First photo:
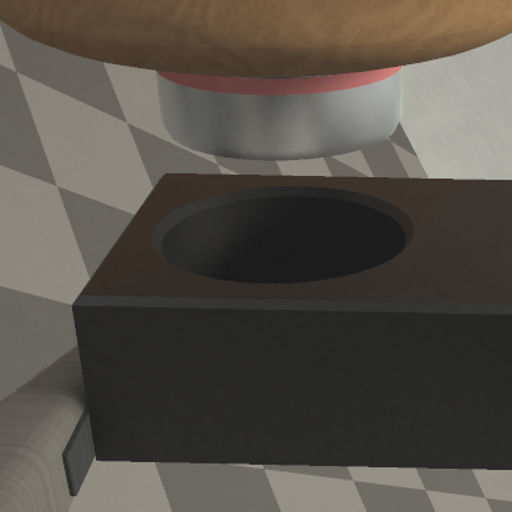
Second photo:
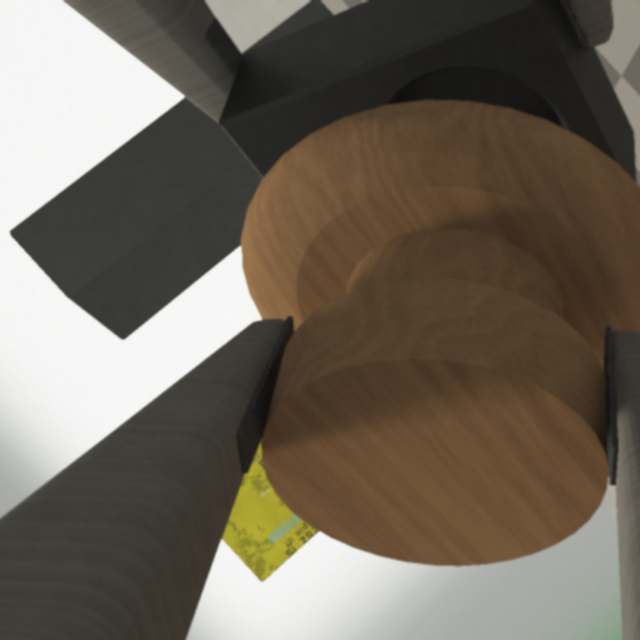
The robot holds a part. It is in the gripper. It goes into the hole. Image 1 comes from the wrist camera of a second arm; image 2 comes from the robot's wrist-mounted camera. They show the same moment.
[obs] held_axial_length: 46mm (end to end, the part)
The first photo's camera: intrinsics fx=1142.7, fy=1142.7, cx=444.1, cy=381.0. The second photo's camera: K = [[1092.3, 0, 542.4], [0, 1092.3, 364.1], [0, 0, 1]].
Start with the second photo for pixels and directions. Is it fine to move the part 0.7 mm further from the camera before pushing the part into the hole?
Not yet. That move goes the wrong way. Move the part 0.7 mm nearer to the camera. Then push it straight in.

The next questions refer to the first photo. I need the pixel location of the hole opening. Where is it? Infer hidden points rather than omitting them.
[284, 230]

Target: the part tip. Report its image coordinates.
[283, 124]

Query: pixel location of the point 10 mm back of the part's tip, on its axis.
[278, 28]

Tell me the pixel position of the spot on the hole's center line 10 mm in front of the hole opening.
[279, 142]

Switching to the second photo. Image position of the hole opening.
[474, 152]

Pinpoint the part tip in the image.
[466, 208]

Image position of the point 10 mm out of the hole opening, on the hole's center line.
[469, 196]

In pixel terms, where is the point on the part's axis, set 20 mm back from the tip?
[454, 311]

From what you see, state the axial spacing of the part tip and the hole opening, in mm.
11.9

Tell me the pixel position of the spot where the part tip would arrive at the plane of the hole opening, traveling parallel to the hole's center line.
[472, 155]

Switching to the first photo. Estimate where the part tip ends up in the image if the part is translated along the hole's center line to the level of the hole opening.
[289, 228]
